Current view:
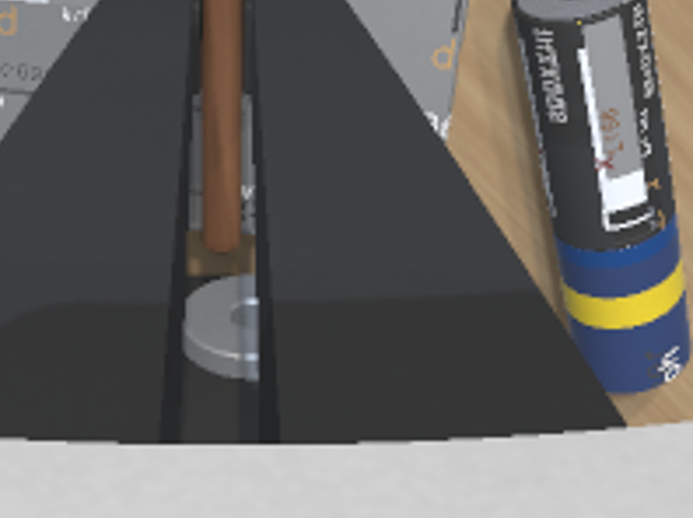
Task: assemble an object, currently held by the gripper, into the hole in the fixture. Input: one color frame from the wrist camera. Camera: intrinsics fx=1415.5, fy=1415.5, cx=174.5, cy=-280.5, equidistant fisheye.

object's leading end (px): [221, 245]
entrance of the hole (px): [252, 313]
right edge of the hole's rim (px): [274, 313]
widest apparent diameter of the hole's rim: 43 px
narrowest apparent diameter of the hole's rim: 25 px
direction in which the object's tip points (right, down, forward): [0.01, 0.98, 0.21]
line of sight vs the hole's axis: 54 deg
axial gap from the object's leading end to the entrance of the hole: 10 mm
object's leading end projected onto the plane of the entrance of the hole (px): [220, 303]
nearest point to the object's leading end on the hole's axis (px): [253, 255]

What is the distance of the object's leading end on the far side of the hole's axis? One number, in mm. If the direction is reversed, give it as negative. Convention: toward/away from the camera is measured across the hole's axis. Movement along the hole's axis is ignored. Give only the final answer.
2

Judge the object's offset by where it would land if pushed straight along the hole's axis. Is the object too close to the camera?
No.
